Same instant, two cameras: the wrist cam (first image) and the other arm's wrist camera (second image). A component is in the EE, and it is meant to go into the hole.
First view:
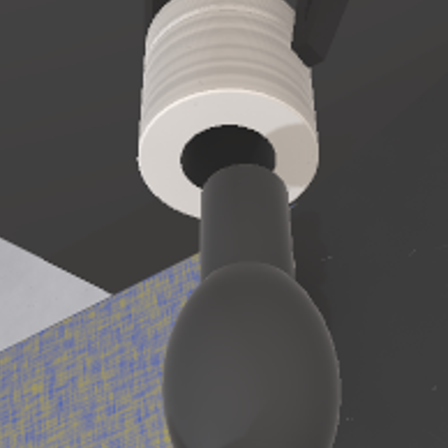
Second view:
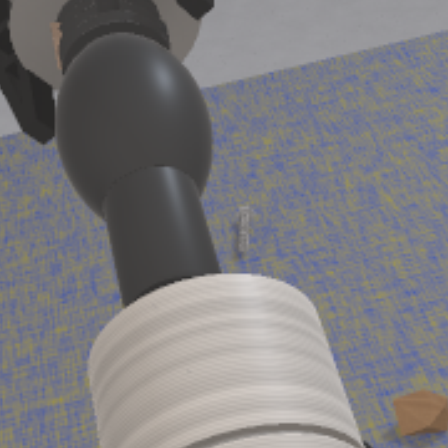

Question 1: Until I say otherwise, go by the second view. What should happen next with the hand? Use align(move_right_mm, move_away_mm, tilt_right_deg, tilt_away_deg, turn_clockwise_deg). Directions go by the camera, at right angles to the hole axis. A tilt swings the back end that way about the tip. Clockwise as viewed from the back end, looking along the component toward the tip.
align(2.2, -1.1, 0, 0, 0)
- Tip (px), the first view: (244, 194)
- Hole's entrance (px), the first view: (228, 161)
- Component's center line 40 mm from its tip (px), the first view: (251, 411)
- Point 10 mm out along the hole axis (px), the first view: (229, 205)
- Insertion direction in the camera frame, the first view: [0.00, -0.74, 0.67]
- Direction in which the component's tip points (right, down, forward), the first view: [0.00, -0.74, 0.67]
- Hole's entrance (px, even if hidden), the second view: (205, 349)
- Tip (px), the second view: (177, 309)
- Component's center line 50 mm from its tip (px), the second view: (118, 71)
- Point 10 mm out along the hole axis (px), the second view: (189, 289)
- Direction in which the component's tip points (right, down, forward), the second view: [0.22, 0.73, -0.65]
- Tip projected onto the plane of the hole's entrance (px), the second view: (189, 358)
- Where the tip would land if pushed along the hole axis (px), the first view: (243, 159)
